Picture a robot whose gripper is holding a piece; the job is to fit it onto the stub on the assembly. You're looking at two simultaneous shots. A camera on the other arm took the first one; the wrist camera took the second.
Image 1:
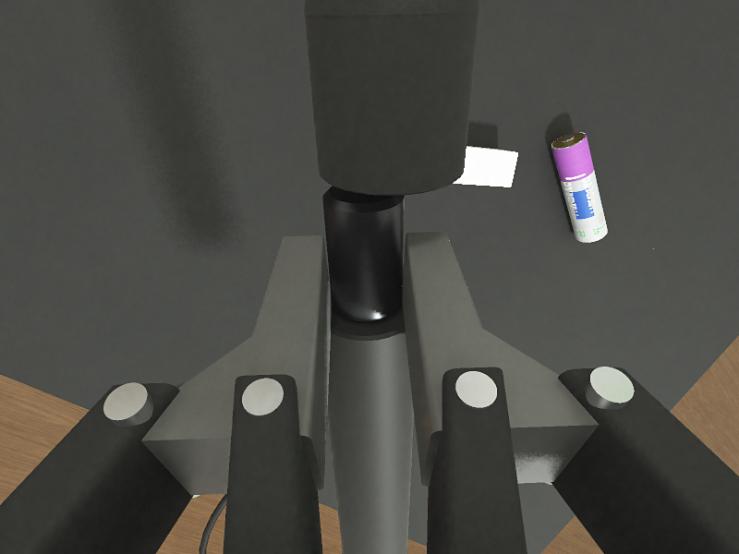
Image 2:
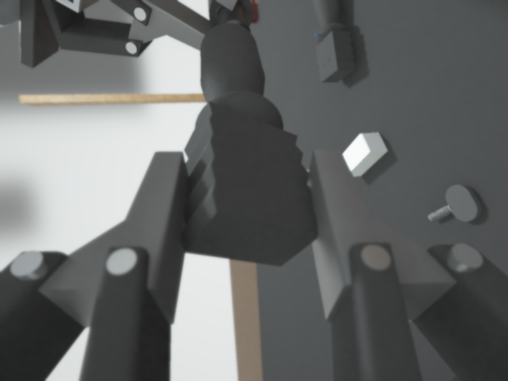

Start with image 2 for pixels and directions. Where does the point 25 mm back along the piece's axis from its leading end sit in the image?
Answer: (233, 88)
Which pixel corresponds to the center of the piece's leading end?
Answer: (229, 52)
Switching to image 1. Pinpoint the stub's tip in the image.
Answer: (363, 189)
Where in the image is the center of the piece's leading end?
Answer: (390, 168)
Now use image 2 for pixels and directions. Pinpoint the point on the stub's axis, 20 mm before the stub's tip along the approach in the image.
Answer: (239, 65)
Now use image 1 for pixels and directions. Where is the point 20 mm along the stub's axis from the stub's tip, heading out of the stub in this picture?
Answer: (358, 55)
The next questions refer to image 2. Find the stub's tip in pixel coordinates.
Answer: (235, 39)
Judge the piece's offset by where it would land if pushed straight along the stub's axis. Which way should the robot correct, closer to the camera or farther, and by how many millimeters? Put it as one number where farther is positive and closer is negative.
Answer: -3.3 mm
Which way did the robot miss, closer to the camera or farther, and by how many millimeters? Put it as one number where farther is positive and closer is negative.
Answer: +3.3 mm
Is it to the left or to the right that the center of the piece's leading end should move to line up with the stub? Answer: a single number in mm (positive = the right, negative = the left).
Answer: +3.2
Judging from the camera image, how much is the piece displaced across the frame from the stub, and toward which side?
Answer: 3.2 mm toward the left
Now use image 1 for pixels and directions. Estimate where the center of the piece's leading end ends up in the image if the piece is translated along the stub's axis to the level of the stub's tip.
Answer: (390, 190)
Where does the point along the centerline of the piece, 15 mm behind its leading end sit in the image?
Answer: (391, 65)
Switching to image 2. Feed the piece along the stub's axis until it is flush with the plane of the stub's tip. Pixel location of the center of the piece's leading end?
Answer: (228, 48)
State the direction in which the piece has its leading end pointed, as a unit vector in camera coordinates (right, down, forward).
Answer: [-0.12, -0.78, 0.62]
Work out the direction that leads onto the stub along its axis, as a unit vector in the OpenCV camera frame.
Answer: [-0.12, -0.78, 0.62]
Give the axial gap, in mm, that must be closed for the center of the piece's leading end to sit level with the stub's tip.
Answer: 3.7 mm
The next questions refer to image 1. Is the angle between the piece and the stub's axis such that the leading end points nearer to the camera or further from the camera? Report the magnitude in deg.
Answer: 0°
